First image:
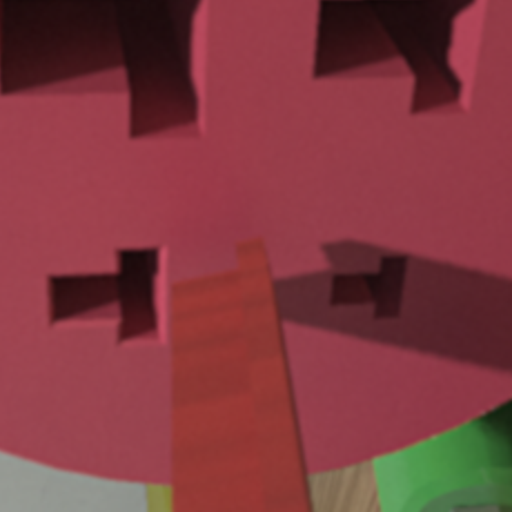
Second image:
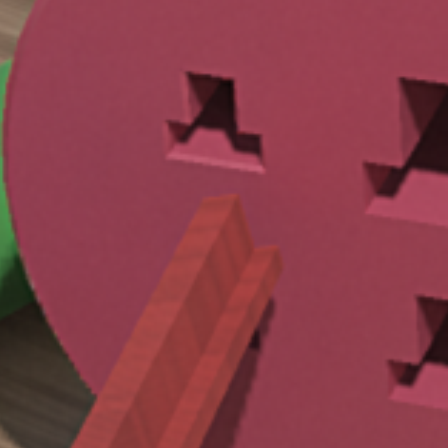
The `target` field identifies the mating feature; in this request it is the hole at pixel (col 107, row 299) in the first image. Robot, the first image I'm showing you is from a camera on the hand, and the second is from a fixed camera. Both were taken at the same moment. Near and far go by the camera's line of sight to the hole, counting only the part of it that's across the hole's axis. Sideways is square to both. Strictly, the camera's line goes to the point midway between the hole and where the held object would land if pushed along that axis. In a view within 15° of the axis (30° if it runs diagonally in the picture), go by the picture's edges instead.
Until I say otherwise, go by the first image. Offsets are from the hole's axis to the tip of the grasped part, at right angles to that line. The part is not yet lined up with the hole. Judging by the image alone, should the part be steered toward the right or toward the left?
Toward the left

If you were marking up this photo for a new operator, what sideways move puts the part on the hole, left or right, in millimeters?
Left, 10.0 mm

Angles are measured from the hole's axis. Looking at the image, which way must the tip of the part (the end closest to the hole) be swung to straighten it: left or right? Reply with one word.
left

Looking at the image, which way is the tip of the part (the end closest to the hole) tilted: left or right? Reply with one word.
right

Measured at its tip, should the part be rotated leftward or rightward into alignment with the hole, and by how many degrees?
Leftward, 5°

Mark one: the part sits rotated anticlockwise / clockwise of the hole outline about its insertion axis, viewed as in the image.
anticlockwise

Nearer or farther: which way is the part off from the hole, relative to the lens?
Nearer

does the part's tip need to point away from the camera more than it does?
no

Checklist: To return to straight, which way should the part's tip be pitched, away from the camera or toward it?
The tip should be pitched 8° toward the camera.
